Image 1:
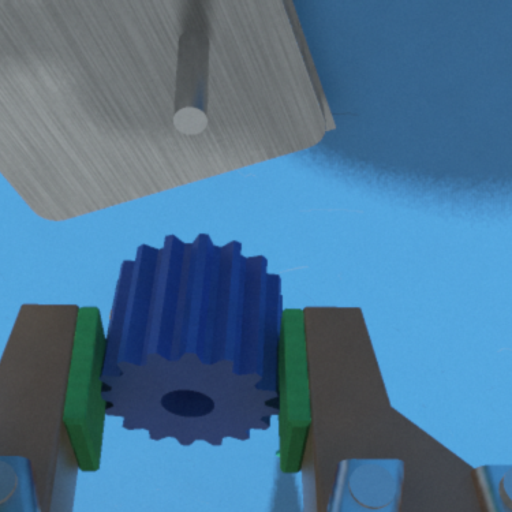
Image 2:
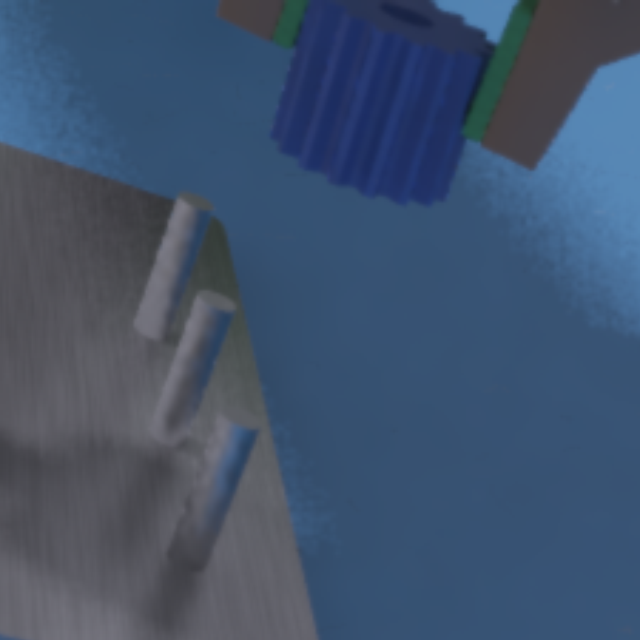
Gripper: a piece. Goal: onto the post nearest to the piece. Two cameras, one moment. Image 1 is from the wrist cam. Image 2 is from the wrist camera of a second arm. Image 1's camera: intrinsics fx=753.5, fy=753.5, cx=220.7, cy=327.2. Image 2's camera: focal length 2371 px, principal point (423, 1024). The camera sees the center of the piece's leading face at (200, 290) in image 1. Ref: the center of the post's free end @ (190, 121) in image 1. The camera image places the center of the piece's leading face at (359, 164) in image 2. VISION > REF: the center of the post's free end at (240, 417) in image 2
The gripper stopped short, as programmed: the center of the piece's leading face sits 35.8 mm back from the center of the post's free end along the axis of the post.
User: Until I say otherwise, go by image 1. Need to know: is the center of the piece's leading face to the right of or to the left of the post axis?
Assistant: Right

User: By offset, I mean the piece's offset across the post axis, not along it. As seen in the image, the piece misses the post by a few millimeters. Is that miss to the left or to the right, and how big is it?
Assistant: To the right, 2.4 mm

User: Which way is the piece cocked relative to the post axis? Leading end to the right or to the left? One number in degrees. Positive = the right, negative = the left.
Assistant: 4

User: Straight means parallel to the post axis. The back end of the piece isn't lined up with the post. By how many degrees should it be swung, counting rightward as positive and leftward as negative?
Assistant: +4°

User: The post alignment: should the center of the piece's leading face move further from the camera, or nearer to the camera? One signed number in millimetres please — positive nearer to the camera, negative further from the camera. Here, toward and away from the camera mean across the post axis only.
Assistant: -0.4
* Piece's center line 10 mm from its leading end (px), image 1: (193, 350)
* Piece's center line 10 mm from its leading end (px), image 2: (385, 82)
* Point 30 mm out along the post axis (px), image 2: (323, 200)
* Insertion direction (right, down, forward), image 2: [-0.38, 0.73, 0.56]
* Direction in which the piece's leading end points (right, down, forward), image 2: [-0.32, 0.76, 0.57]
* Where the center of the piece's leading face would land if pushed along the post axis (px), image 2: (258, 424)
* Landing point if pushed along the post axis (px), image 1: (205, 119)

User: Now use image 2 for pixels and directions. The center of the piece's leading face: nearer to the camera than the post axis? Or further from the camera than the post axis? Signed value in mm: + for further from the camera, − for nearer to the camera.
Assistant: 0.0

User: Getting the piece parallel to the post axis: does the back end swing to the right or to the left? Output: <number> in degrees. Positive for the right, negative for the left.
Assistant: 4

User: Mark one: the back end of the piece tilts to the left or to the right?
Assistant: left
